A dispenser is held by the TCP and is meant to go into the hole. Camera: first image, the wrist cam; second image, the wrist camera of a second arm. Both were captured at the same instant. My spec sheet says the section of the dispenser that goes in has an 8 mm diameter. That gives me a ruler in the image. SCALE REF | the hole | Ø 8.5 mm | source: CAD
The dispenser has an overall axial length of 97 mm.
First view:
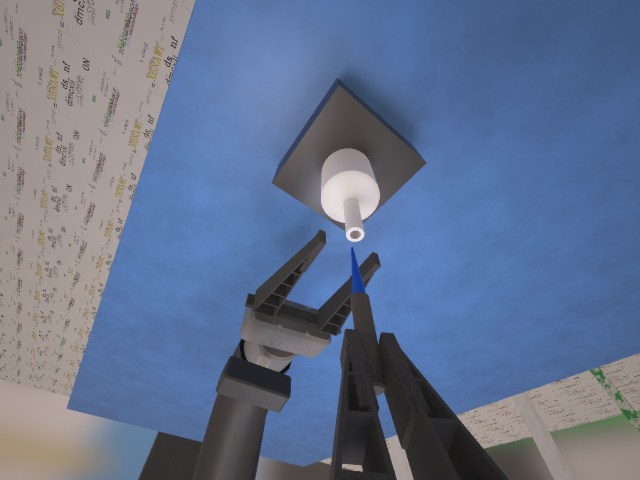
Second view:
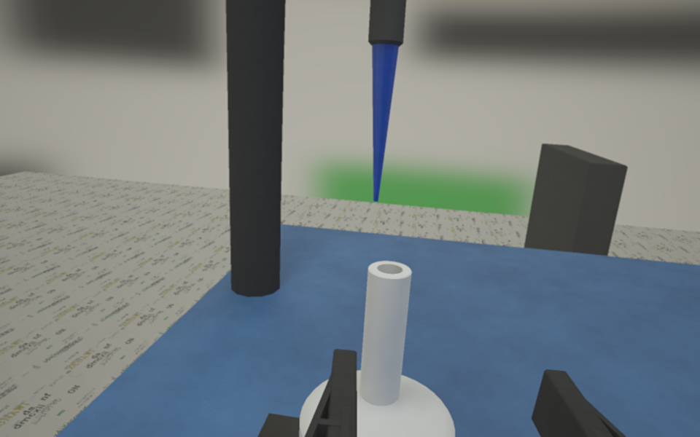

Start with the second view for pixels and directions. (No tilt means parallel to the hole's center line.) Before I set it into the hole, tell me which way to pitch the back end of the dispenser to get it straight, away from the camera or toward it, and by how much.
Toward the camera by 2.2°
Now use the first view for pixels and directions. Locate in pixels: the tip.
(352, 247)
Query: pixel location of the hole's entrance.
(355, 234)
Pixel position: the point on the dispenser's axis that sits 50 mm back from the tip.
(360, 302)
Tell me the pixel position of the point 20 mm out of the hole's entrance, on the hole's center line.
(357, 251)
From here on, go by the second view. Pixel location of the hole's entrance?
(389, 268)
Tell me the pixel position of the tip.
(375, 201)
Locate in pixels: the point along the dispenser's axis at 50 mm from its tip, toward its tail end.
(386, 33)
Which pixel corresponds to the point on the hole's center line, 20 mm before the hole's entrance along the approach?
(395, 209)
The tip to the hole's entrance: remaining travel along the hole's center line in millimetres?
22.0 mm
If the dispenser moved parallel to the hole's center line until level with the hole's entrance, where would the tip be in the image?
(371, 265)
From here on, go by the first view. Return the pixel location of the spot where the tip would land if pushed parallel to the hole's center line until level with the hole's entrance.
(349, 229)
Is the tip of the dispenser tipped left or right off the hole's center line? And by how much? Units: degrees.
left, 1.1 degrees
